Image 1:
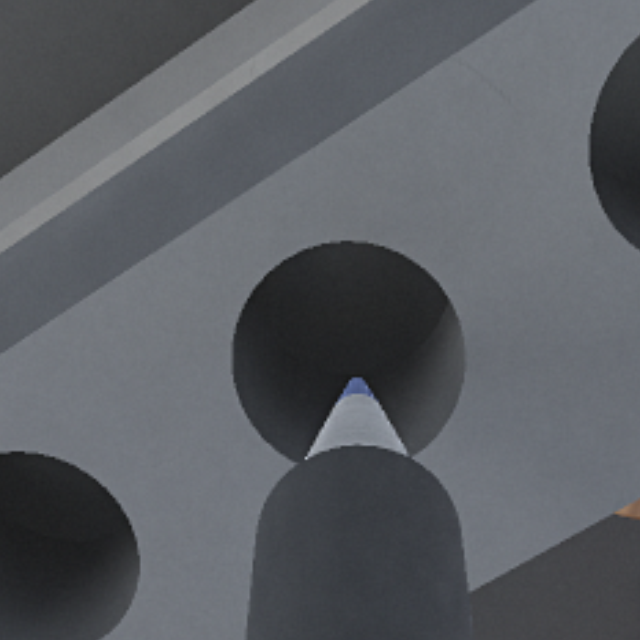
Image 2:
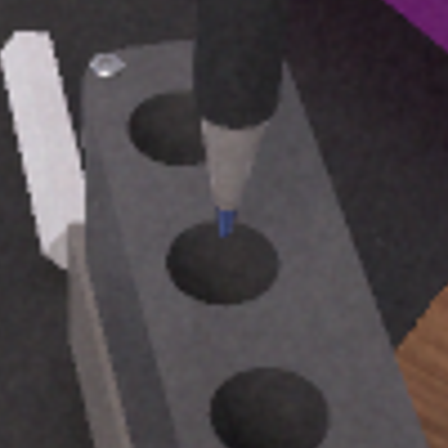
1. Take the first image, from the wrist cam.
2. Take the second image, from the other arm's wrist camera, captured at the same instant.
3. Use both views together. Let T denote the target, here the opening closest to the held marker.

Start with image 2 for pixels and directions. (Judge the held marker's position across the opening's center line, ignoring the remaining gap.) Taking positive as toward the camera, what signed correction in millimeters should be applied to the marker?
+0.8 mm
